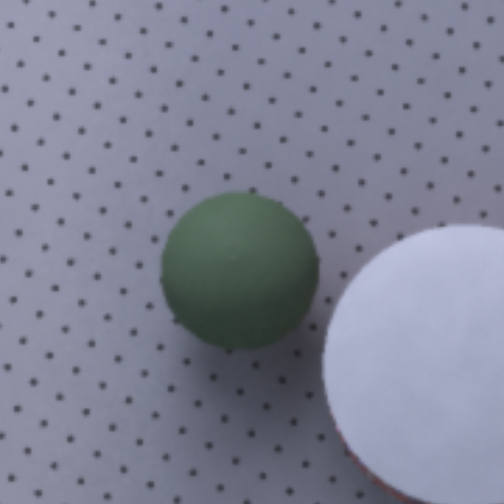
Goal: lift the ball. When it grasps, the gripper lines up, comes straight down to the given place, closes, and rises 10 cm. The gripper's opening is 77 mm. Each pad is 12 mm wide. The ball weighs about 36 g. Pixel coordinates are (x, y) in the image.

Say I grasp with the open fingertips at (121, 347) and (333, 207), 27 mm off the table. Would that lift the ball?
Yes
